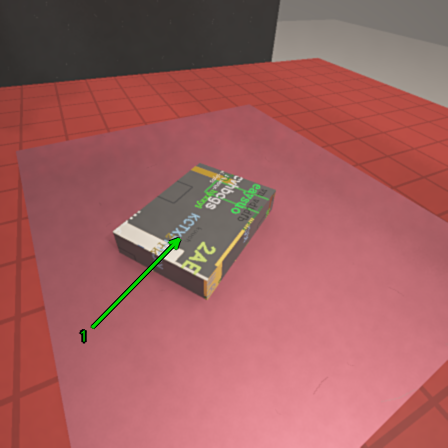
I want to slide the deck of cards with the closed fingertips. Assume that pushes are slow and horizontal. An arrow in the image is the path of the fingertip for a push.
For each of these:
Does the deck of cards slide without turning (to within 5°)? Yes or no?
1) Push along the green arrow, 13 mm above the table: Yes
